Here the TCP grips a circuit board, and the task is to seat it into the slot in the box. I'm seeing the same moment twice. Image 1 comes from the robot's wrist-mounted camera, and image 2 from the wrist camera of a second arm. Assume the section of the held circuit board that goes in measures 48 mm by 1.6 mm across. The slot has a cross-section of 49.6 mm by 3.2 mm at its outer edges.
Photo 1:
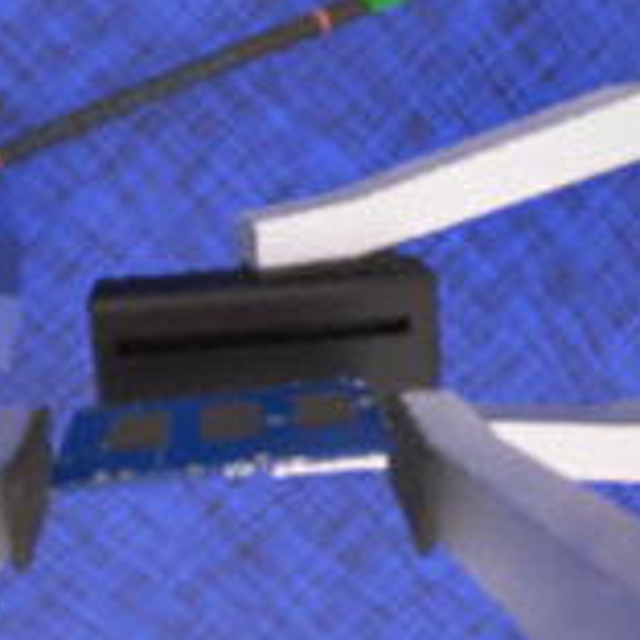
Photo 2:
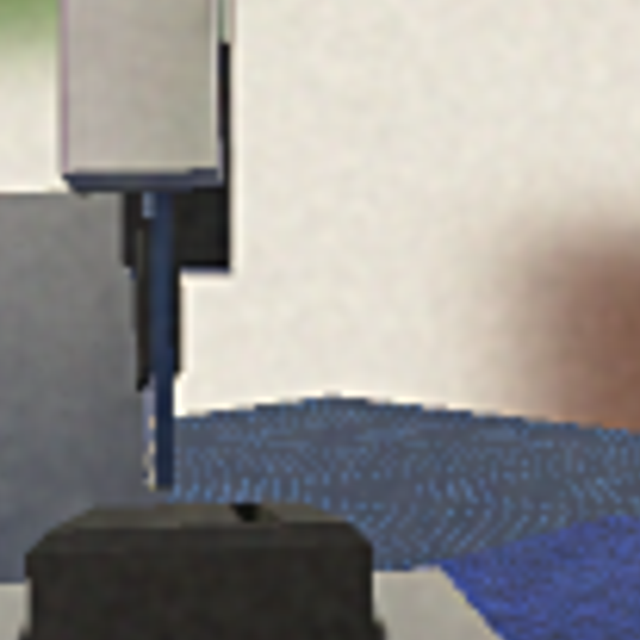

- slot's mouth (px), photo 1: (264, 336)
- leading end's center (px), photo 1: (218, 395)
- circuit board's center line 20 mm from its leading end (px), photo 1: (219, 437)
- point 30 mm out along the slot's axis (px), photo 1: (278, 395)
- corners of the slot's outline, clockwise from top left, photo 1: (113, 338), (410, 315), (411, 334), (115, 357)
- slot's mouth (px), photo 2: (251, 510)
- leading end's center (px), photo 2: (157, 485)
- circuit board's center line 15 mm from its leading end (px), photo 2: (155, 333)
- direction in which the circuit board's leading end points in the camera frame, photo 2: [0.01, 1.00, -0.04]
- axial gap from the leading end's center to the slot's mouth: 2.4 mm
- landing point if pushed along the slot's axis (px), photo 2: (158, 510)
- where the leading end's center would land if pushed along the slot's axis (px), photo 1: (217, 391)

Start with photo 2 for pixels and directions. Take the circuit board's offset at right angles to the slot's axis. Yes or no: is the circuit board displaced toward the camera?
No

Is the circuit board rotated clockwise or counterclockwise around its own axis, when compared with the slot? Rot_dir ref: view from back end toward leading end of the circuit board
counterclockwise

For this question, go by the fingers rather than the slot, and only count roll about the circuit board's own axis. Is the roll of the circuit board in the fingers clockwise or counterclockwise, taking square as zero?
counterclockwise

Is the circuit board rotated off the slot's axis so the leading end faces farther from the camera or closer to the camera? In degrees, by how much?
1° closer

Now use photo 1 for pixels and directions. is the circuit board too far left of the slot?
yes

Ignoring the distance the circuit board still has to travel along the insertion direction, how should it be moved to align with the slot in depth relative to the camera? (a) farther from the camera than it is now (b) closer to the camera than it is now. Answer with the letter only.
b

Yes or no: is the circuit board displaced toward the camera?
No
